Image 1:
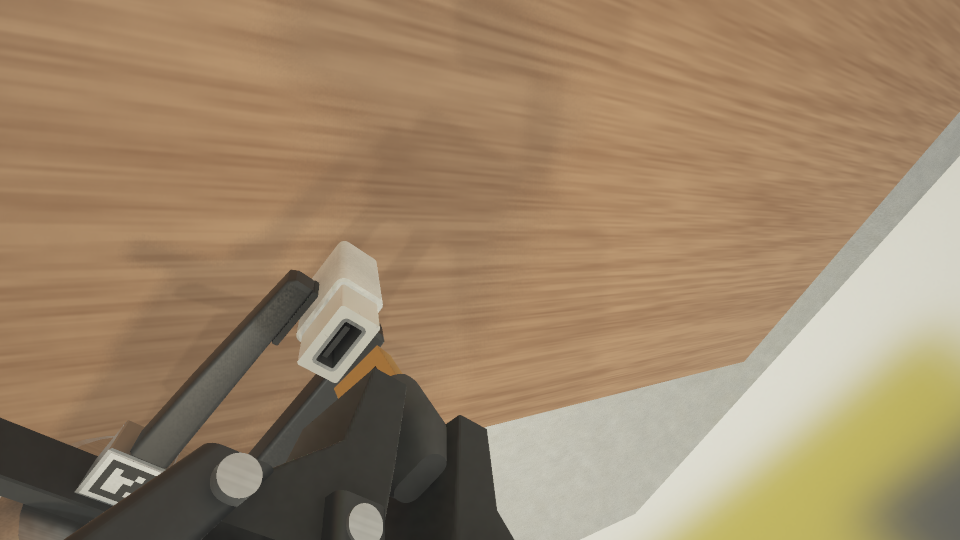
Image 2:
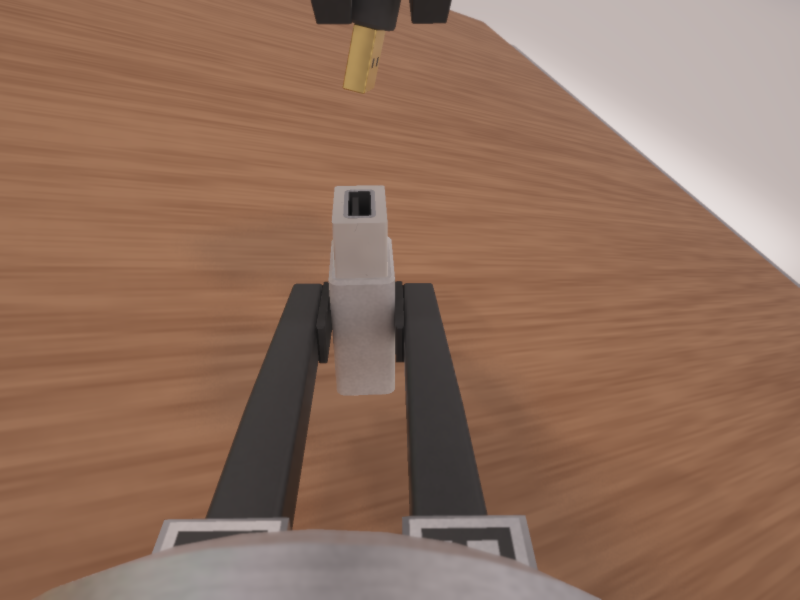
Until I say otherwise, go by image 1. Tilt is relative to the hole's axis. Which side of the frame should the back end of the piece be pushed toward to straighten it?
Left
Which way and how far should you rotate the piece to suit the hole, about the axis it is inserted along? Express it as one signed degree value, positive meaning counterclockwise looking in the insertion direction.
+11°
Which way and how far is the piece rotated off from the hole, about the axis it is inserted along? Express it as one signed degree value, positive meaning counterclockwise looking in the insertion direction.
-11°
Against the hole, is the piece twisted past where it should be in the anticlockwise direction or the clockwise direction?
clockwise
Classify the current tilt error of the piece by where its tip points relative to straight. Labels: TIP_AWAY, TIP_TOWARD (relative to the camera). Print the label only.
TIP_TOWARD
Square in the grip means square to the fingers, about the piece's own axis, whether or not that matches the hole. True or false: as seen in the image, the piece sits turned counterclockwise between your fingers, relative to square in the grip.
False
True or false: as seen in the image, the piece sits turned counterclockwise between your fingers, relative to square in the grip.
False
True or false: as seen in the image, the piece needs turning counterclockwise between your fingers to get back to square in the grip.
True
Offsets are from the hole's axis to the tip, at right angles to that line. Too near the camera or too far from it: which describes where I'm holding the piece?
Too near the camera.
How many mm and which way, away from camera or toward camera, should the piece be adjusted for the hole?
6 mm away from the camera.
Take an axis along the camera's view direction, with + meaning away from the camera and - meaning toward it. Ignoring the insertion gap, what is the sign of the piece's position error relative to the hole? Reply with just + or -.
-
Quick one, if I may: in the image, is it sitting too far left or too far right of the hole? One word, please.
right
